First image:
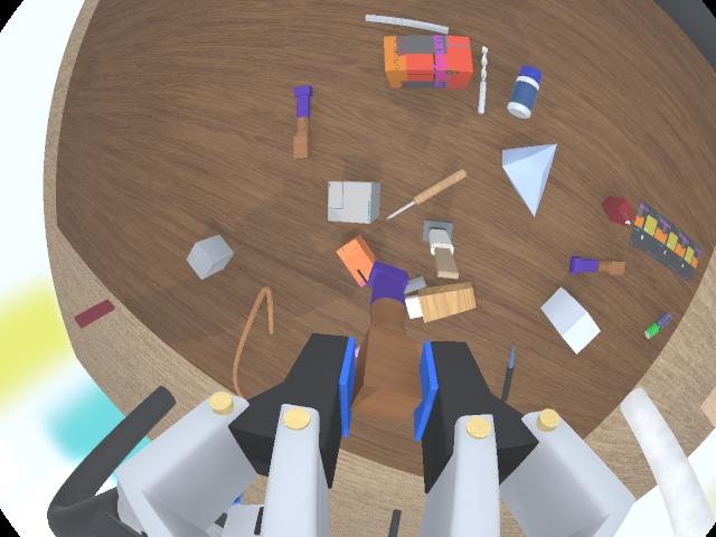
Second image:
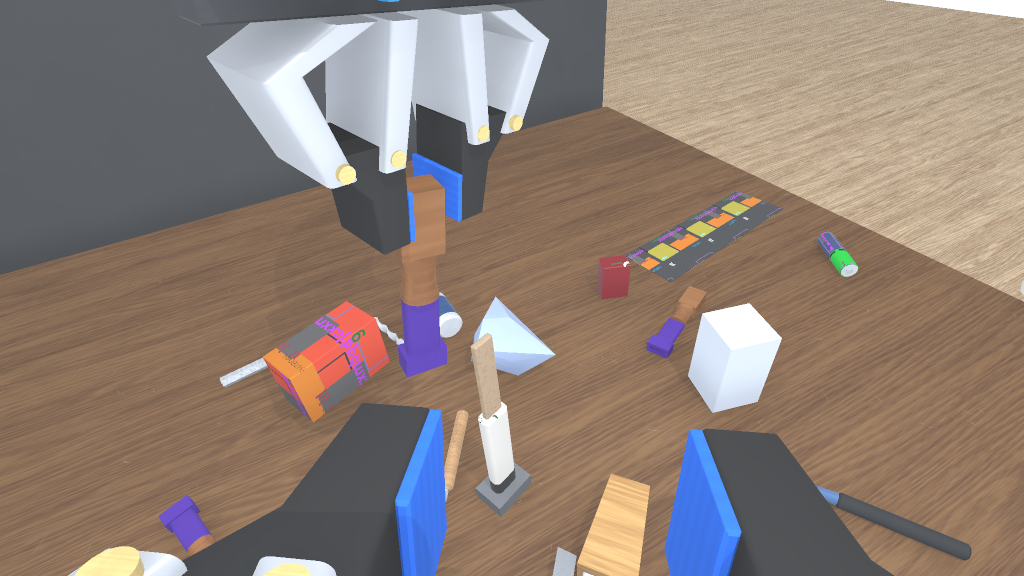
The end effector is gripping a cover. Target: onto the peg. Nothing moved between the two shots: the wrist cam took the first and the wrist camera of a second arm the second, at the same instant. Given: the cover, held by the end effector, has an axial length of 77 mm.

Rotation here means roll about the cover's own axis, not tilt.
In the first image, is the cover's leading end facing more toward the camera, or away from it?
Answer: Away
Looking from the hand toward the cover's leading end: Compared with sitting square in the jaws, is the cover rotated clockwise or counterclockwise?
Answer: Clockwise
